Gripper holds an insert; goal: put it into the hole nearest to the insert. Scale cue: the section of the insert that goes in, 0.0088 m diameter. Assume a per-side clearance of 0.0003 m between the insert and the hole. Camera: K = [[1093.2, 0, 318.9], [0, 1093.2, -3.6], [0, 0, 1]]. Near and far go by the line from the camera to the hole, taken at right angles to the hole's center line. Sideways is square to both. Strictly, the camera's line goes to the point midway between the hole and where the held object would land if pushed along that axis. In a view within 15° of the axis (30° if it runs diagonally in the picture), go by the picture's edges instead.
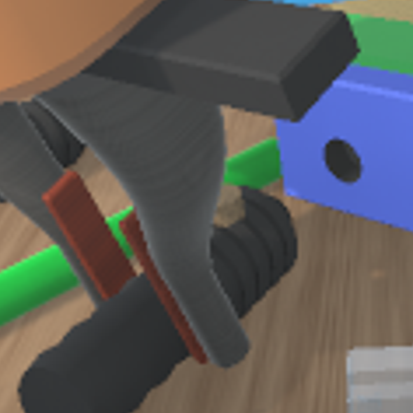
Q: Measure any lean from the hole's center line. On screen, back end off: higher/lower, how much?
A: Lower, 6°

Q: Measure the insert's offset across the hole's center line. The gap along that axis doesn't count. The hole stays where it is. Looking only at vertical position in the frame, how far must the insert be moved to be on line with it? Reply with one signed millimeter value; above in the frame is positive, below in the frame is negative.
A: +1 mm

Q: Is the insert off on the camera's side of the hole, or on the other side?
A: the other side

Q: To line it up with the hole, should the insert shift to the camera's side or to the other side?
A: the camera's side

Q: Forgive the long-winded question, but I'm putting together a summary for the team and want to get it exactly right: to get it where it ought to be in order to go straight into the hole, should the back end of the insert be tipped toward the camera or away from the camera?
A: Away

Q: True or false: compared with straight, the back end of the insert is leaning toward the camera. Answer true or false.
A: true

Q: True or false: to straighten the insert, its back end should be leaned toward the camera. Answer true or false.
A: false
